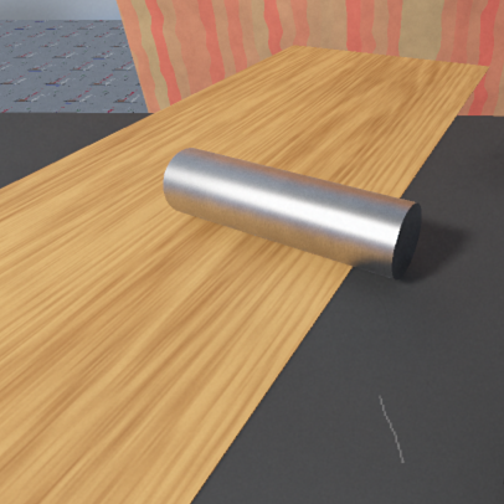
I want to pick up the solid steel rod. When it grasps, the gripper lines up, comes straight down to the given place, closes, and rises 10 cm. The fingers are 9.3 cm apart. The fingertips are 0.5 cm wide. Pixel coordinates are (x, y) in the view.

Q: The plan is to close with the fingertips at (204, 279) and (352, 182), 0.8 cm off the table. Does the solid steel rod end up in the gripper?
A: Yes
